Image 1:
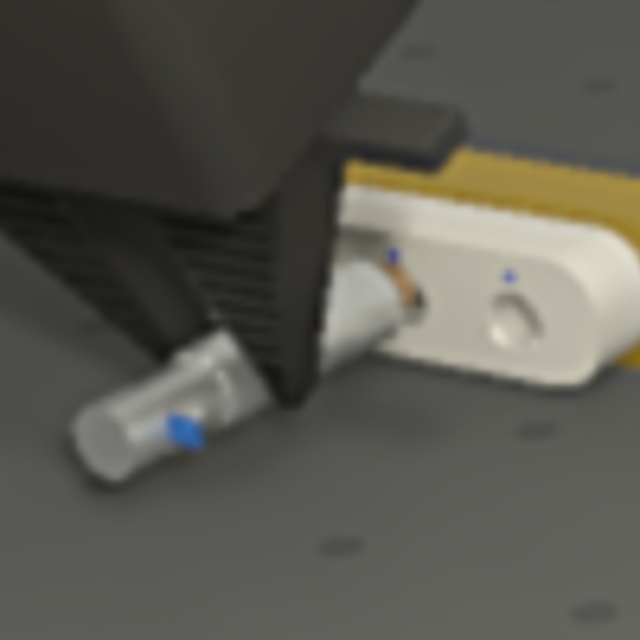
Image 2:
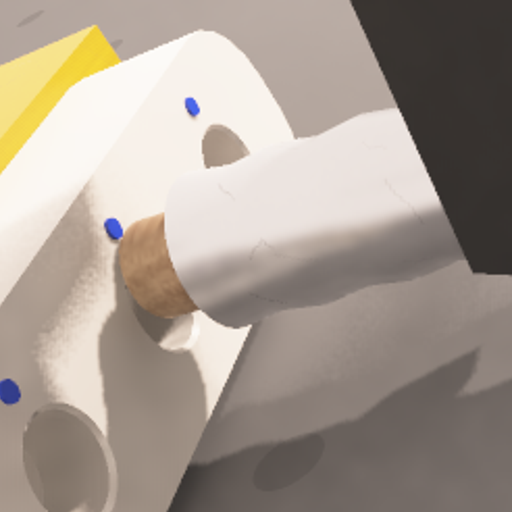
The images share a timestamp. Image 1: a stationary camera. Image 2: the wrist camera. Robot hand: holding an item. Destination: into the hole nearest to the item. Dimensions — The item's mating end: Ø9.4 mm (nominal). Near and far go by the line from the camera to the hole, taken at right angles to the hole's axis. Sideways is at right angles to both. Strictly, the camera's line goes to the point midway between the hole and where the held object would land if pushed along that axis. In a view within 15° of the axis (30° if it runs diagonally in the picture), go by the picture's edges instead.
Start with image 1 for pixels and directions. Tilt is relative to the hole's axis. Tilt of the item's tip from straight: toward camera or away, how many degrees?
Toward, 3°
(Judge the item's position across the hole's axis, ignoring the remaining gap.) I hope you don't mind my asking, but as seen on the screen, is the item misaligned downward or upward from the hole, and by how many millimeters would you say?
Upward, 2.3 mm
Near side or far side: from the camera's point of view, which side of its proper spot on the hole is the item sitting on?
Near side
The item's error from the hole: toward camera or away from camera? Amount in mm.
Toward camera, 1.8 mm.
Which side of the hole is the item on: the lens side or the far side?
the lens side
